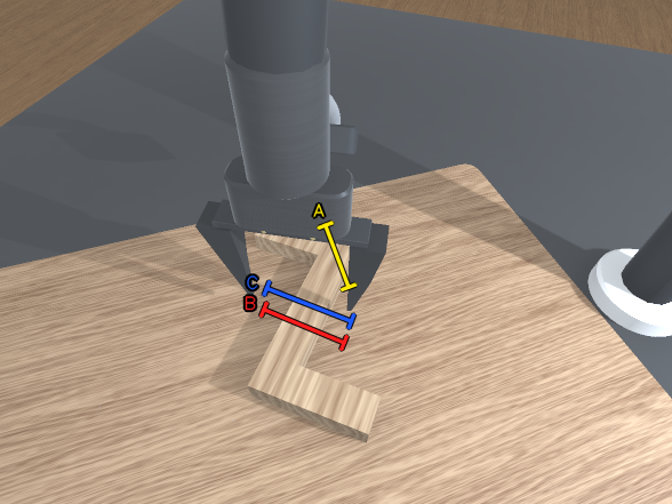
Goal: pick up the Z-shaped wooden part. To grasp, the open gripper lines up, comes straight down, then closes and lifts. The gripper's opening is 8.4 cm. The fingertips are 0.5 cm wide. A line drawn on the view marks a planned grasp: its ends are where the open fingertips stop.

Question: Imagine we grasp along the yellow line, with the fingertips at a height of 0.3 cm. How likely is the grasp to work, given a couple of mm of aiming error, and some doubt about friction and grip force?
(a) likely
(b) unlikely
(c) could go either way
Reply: b
